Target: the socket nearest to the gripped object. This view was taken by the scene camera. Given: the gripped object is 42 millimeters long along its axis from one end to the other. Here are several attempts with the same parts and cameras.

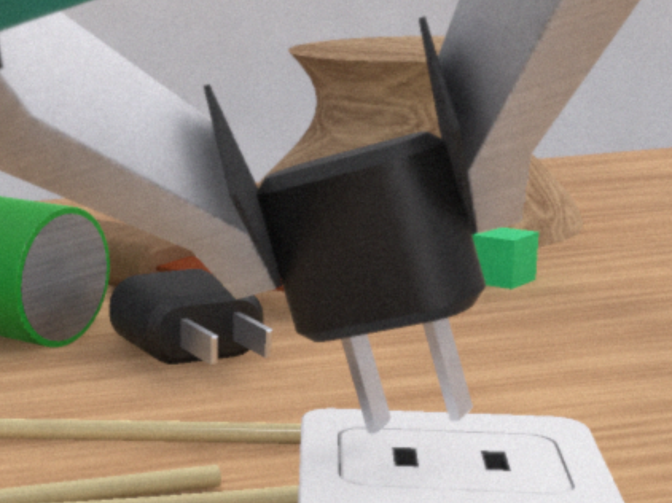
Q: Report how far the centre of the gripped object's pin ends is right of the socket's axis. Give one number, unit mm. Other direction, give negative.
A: -4
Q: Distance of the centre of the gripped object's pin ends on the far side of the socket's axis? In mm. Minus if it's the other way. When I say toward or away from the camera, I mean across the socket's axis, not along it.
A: +2
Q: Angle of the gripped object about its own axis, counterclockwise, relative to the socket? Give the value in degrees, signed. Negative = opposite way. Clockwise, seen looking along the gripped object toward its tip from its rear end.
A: -21

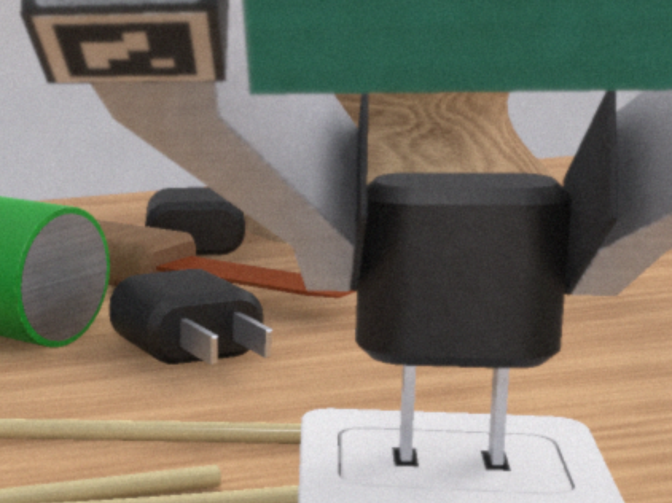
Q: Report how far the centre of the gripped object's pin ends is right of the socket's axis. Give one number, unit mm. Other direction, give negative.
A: 0
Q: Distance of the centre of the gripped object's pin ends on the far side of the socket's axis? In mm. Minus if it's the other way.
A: 0
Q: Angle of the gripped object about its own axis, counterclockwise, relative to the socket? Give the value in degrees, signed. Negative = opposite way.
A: 0

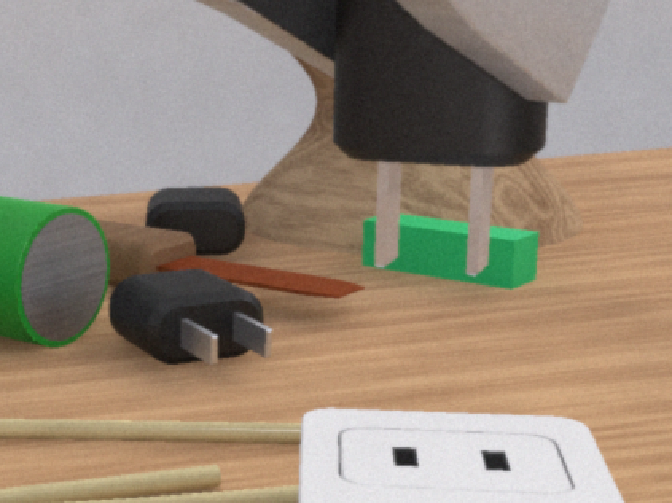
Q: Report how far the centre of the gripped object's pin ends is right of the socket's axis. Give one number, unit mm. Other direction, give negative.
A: -4
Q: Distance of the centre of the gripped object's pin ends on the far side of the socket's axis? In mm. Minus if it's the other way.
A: -3
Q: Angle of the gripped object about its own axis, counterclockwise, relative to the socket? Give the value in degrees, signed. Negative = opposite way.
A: -18

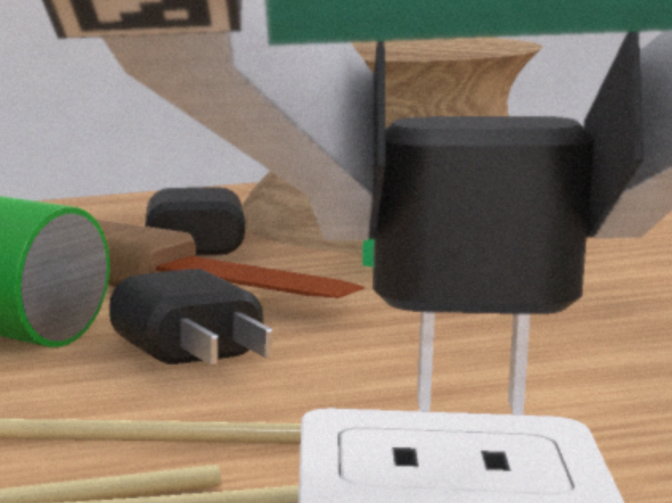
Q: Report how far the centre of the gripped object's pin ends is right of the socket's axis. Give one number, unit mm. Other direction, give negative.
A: +2
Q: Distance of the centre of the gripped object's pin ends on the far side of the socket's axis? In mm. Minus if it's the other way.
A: -1
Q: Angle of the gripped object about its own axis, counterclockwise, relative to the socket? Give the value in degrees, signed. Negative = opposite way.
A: 0

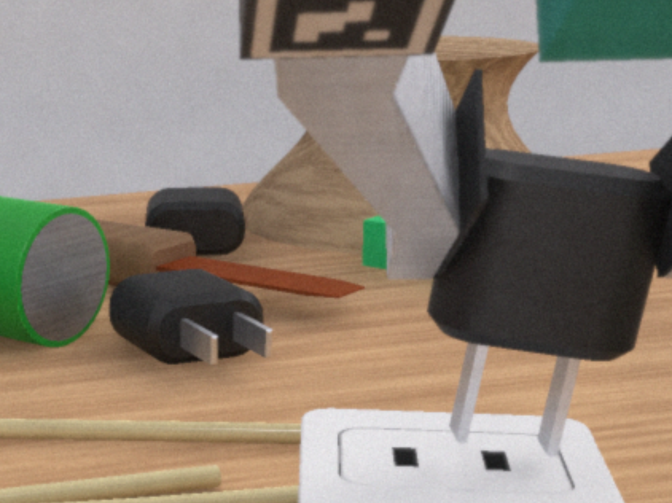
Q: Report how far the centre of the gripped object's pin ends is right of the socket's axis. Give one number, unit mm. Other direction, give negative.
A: +7
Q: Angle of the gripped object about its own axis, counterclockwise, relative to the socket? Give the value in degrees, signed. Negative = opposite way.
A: +5

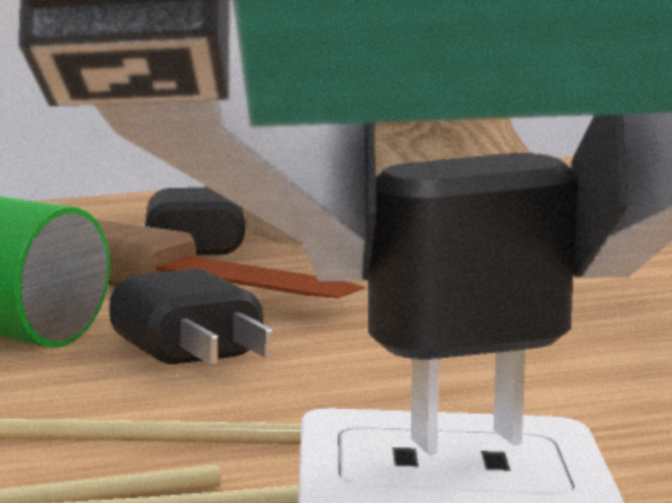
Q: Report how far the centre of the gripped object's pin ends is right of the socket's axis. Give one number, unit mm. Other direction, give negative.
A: +2
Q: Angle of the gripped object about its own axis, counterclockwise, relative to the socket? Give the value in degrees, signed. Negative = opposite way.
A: +19

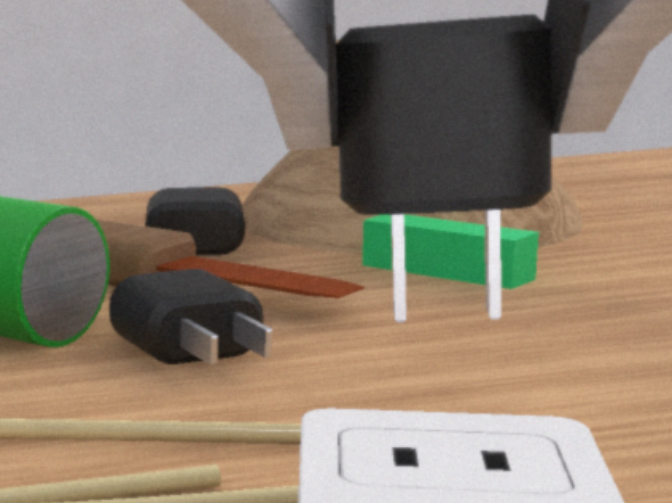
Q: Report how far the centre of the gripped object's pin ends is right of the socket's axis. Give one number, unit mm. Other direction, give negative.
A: -2
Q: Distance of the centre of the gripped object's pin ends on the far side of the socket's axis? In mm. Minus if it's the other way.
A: -3
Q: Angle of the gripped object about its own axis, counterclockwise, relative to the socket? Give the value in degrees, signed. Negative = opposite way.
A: -1

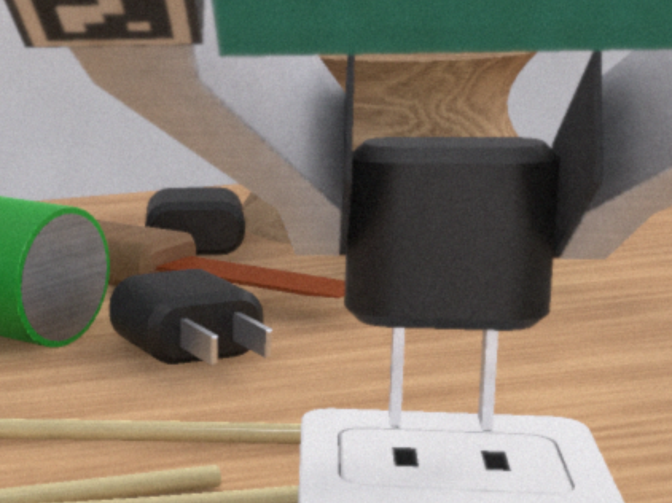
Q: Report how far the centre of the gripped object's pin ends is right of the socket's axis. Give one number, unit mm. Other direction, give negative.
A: -2
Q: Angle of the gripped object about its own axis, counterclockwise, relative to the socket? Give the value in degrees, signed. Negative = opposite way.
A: 0
